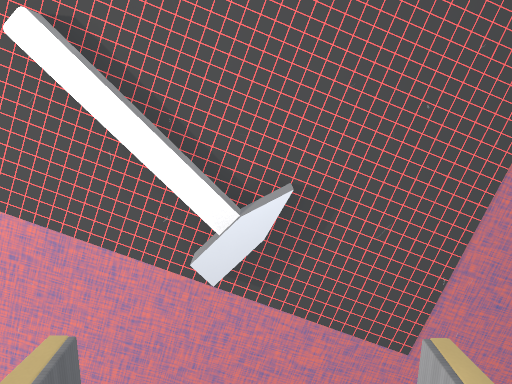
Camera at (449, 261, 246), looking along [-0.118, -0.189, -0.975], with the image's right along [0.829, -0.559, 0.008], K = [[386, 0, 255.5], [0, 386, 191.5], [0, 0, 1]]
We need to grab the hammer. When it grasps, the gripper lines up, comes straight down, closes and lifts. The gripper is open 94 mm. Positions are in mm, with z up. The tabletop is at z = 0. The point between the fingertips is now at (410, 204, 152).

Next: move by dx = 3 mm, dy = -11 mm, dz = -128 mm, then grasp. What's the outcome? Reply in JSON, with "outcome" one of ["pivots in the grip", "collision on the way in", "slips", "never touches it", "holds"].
{"outcome": "never touches it"}

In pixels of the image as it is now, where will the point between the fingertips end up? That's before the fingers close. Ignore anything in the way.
(265, 234)
